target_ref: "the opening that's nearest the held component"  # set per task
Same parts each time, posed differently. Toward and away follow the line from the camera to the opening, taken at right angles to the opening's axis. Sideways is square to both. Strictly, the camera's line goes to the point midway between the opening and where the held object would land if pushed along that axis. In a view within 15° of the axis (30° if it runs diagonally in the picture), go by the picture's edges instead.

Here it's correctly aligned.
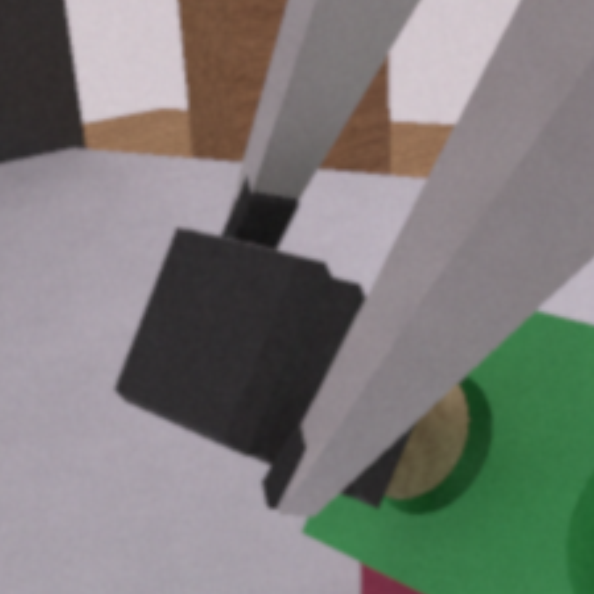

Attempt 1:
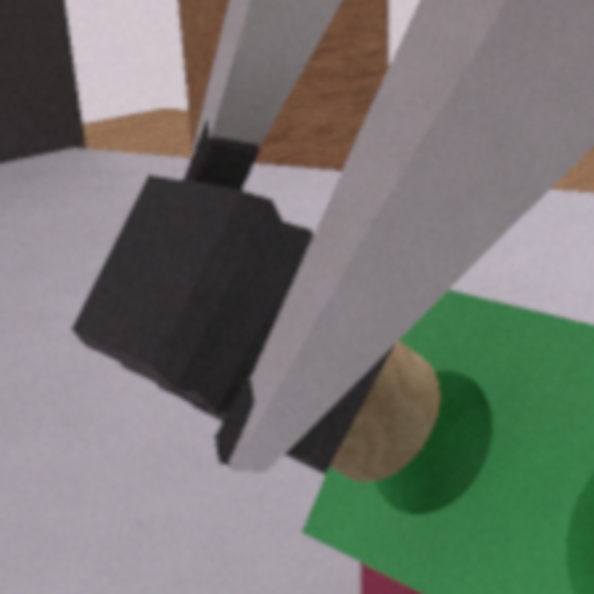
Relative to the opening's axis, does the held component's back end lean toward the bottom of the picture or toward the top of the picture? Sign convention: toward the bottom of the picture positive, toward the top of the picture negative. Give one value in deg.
-5

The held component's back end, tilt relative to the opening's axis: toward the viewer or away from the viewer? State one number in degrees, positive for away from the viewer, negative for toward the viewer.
8
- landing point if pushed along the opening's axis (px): (427, 440)

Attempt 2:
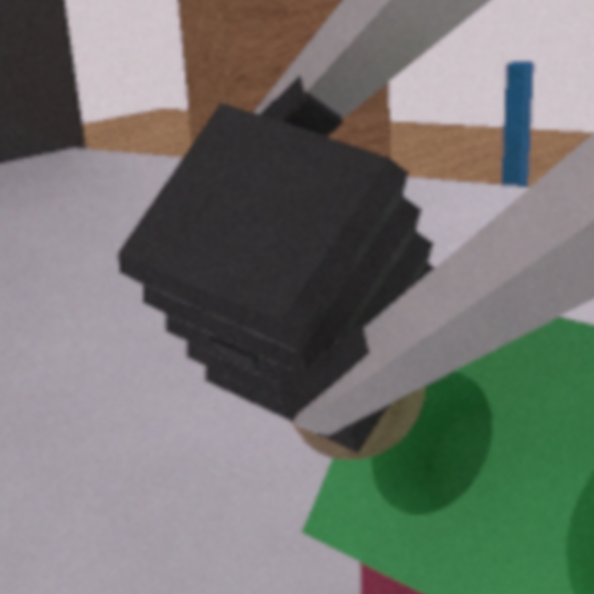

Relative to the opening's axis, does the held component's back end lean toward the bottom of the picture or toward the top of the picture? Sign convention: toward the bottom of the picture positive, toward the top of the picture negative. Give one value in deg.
-18

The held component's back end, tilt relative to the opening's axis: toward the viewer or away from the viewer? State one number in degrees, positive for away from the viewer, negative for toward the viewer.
-15
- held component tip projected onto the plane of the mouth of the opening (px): (411, 427)

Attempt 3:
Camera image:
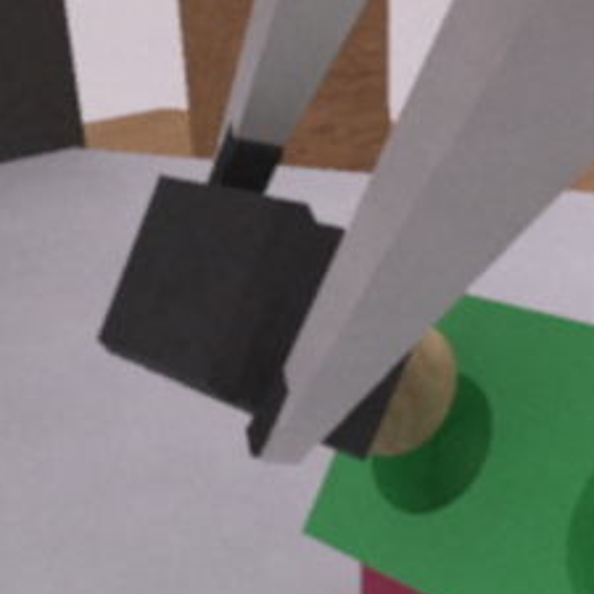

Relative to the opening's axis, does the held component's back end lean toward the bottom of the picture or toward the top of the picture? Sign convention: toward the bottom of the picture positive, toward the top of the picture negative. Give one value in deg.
0

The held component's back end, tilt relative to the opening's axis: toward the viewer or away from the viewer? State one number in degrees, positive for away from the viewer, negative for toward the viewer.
0
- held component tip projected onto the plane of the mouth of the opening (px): (430, 407)

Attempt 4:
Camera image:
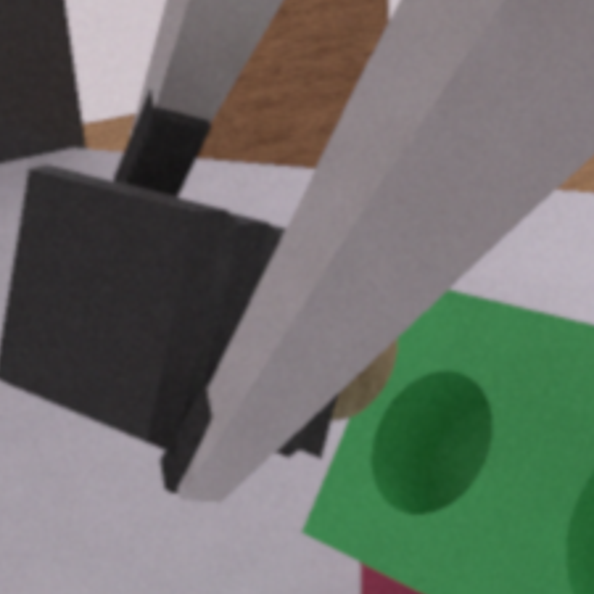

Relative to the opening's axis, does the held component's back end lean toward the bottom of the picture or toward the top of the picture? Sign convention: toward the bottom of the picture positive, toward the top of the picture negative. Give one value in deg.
11

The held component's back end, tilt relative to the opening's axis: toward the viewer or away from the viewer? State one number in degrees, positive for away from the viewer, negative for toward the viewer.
-12
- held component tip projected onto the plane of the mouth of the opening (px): (455, 410)

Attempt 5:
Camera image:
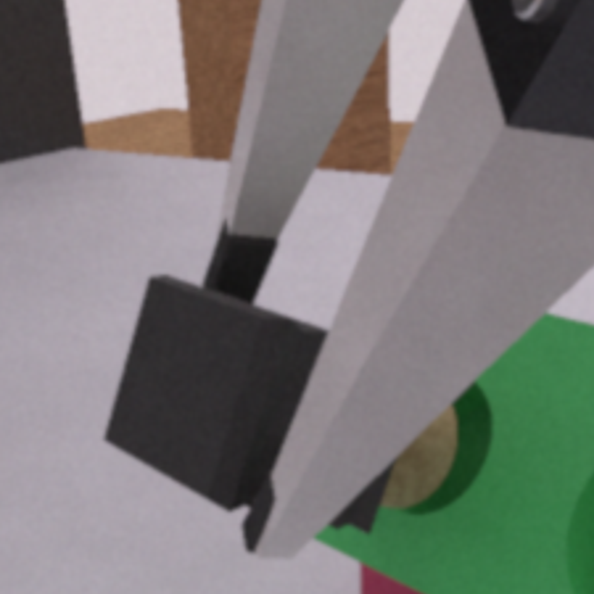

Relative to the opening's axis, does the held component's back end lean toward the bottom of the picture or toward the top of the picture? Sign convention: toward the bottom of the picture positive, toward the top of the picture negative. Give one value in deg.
7
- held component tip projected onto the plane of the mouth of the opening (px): (418, 448)

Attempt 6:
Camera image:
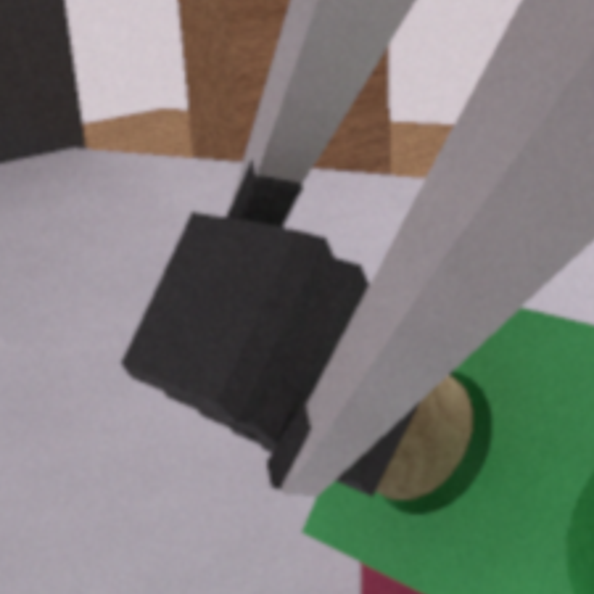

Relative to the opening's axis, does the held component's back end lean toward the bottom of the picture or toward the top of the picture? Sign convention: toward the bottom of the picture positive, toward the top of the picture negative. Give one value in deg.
-4

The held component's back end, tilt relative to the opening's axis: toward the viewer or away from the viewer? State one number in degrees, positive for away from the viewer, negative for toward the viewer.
5
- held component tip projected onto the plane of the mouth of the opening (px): (427, 443)
